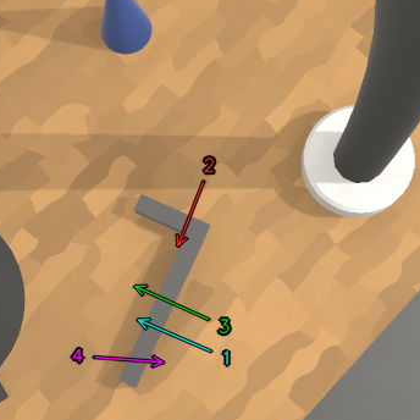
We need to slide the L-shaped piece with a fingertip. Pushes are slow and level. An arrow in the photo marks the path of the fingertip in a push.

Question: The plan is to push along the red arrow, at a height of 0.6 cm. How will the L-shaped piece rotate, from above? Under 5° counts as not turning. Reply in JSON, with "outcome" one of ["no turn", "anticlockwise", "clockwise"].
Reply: {"outcome": "no turn"}
